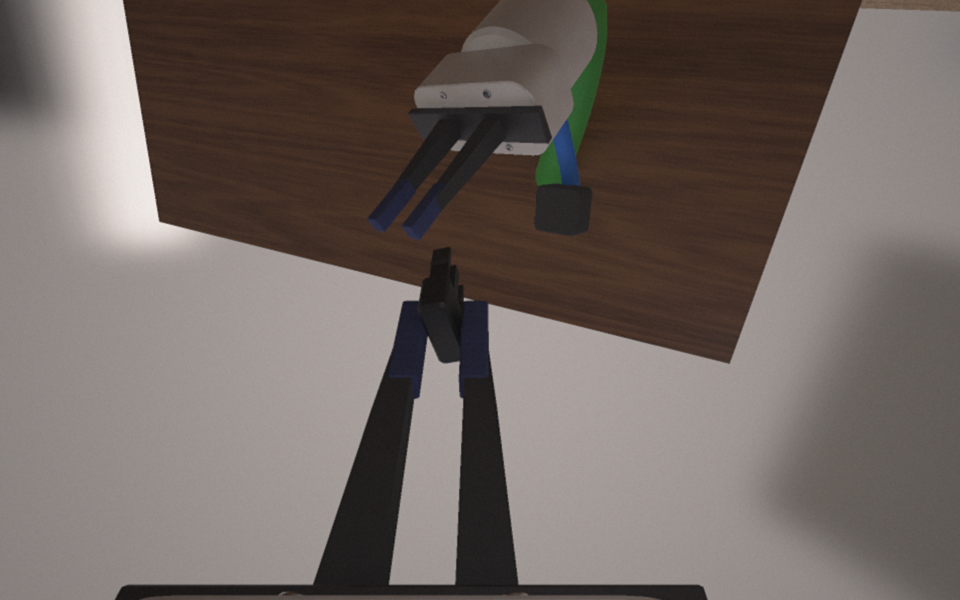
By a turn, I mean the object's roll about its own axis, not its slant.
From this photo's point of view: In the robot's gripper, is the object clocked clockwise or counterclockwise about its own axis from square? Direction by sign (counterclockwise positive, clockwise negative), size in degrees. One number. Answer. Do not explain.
14
